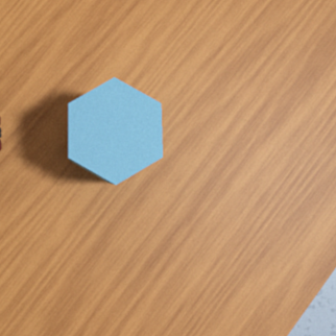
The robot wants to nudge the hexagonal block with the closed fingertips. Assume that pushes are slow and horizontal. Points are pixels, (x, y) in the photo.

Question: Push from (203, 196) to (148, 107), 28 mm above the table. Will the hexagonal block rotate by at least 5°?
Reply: Yes
